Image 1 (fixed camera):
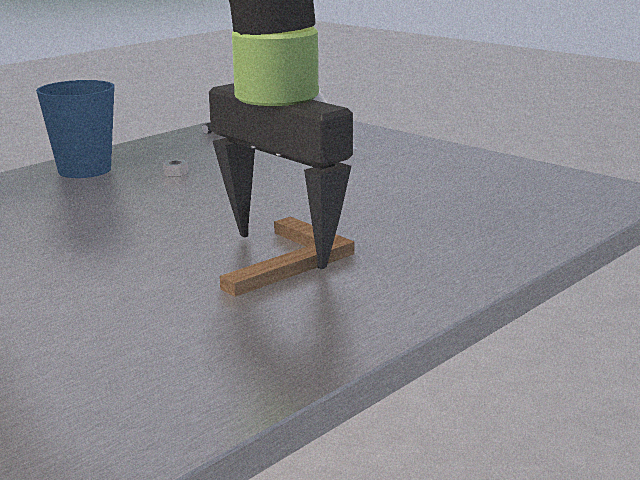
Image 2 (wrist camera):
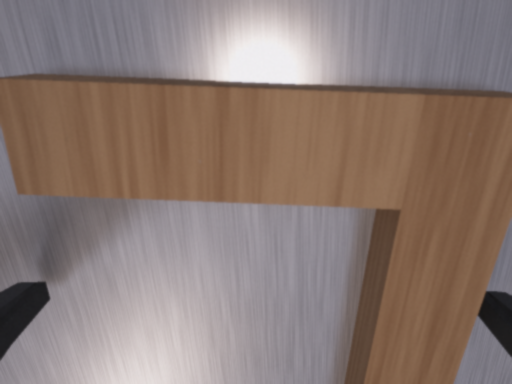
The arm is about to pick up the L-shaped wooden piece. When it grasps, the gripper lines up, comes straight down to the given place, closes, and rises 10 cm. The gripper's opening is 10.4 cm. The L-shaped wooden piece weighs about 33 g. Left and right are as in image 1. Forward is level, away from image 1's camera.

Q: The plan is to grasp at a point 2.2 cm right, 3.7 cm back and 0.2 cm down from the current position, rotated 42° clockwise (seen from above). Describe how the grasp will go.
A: A finger hits the L-shaped wooden piece on the way in.
